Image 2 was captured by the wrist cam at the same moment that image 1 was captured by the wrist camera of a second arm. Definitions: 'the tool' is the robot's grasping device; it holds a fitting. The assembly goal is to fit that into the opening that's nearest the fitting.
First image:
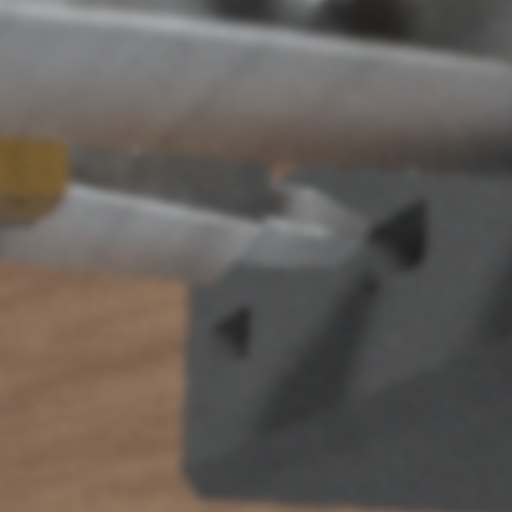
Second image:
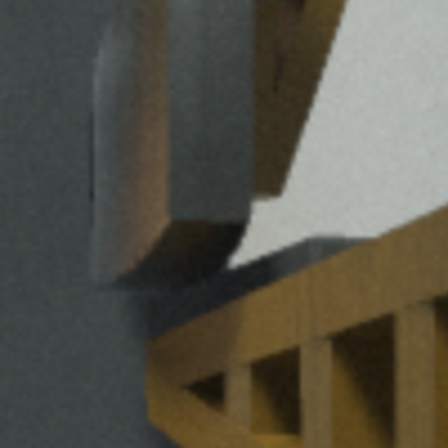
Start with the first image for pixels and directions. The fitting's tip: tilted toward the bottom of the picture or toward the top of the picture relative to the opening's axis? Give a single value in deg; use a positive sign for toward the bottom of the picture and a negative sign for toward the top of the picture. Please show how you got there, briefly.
Tip at [354, 243]
10 mm back along its center line: [168, 204]
If it were straight, that would be at [168, 225]
The difference has a component of 20.6 px toward the top of the picture
At about 19.41 px/mm, that's 20.6 / 19.41 = 1.1 mm
Its rear end leans asin(1.1 / 10) = 6° that way, so its tip points toward the bottom of the picture
=> 6
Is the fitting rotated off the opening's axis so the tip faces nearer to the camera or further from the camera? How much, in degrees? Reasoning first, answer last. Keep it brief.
If it were straight, the fitting would be seen about 73° from end-on
It's seen about 78° from end-on
Its rear end leans 78 - 73 = 5° further from the camera, so its tip points nearer to the camera
=> 5 degrees nearer
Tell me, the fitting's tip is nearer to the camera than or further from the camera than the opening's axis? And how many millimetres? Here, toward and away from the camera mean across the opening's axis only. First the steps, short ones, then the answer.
The first image: tip at [354, 243], opening at [395, 246]
The second image: tip at [114, 193], opening at [115, 171]
Let g be the gap along the axis, d the offset away from the first image's camera, and s the offset downward in the first image
s ≈ 0.0 mm
In the first image it looks 2.2 mm out along the axis: 0.95 g + 0.31 d = 2.2
In the second image it looks -1.0 mm out along the axis: 0.31 g - 0.78 d + 0.55 s = -1.0
Solving: g = 1.7 mm, d = 1.9 mm
=> 1.9 mm further
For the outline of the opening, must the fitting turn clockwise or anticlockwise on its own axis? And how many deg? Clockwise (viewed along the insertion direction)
2 degrees clockwise
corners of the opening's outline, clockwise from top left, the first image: [365, 232], [429, 193], [427, 262], [363, 295]
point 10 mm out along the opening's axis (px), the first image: [208, 228]
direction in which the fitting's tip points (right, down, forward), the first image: [0.94, 0.16, 0.28]
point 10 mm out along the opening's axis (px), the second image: [151, 142]
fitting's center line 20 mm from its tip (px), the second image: [152, 150]
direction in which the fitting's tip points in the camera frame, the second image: [-0.07, 0.01, 1.00]
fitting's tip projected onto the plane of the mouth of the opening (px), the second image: [109, 197]
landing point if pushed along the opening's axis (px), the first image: [383, 245]
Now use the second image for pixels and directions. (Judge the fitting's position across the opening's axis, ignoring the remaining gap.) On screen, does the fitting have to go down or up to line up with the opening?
Up
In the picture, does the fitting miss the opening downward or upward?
It misses downward in the picture.
